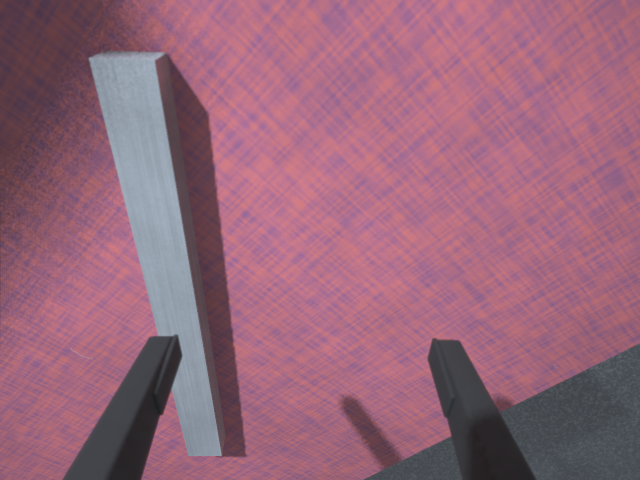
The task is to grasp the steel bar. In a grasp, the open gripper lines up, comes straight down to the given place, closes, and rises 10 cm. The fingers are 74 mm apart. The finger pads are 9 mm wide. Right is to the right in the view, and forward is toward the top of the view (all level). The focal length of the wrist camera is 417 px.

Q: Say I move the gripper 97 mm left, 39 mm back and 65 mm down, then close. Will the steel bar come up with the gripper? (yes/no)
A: no
